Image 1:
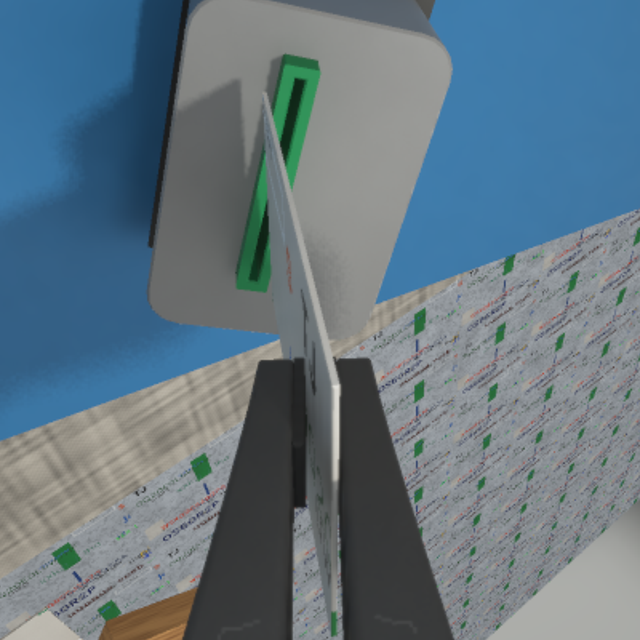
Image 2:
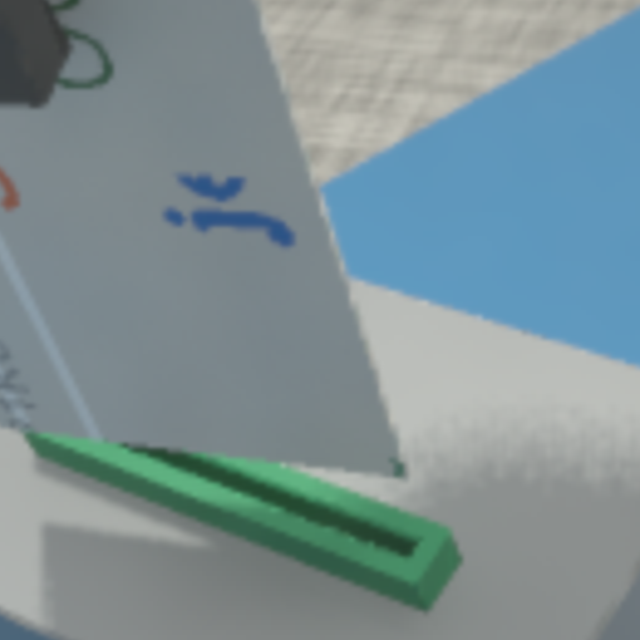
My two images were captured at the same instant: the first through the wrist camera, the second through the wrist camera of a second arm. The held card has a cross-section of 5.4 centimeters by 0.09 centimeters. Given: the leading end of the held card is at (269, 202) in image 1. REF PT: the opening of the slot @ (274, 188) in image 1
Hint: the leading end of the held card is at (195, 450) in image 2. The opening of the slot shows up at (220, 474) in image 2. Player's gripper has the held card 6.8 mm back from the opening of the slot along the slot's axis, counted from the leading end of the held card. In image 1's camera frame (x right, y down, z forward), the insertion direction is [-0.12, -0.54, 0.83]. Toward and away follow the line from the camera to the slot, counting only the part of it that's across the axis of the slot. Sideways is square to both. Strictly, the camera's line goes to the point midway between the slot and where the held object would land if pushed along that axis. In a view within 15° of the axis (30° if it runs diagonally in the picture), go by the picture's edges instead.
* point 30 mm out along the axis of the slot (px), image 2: (136, 314)
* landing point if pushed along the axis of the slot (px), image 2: (212, 483)
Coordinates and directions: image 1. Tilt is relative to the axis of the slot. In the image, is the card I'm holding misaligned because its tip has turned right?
No
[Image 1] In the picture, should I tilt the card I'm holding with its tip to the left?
No
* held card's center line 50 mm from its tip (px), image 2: (48, 123)
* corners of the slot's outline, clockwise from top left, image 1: (294, 79), (305, 81), (257, 282), (248, 281)
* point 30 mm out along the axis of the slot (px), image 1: (281, 263)
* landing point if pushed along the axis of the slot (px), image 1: (268, 187)
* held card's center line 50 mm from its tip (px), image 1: (299, 351)
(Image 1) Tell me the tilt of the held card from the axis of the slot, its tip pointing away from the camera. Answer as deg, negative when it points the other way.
0
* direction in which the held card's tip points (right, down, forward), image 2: [0.30, 0.50, 0.81]
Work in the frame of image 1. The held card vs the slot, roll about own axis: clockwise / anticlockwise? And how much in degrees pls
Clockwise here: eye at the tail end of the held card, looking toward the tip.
anticlockwise, 14°
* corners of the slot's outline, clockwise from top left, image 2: (54, 400), (418, 540), (407, 556), (44, 415)
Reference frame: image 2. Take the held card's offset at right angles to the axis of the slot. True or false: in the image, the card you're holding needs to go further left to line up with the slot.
False
